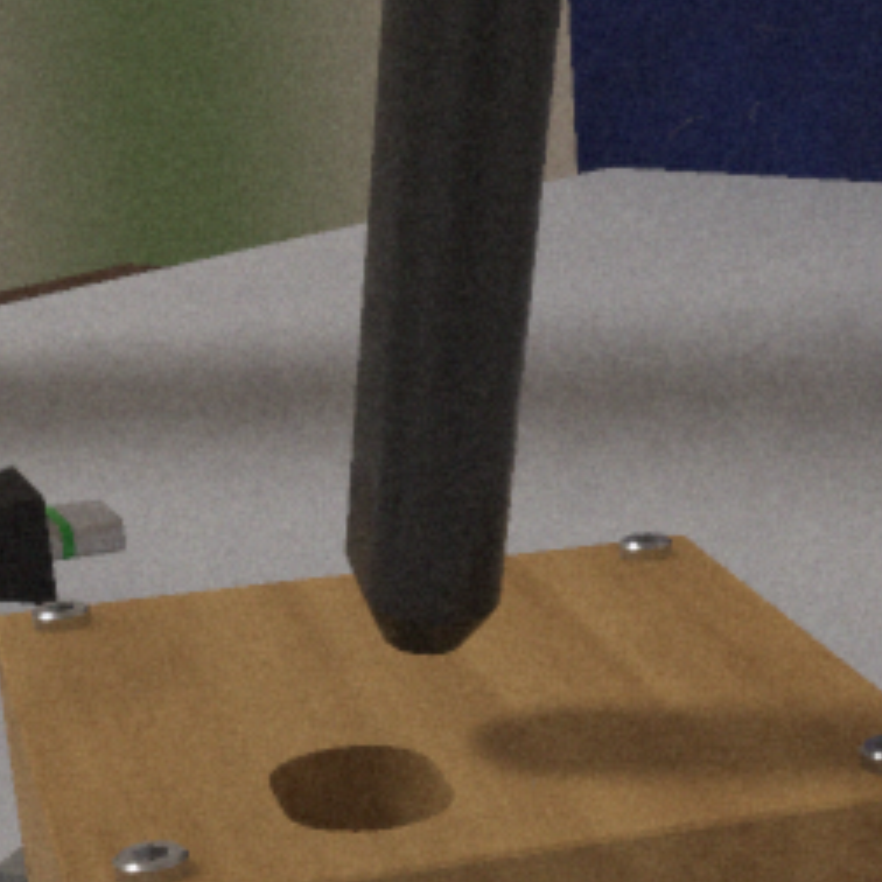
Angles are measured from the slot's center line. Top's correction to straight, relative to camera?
11° away from the camera.
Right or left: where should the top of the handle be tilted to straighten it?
left
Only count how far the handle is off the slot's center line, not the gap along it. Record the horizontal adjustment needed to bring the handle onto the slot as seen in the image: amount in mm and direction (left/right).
5 mm left
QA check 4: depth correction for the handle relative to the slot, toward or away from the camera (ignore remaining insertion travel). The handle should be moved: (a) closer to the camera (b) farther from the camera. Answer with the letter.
a
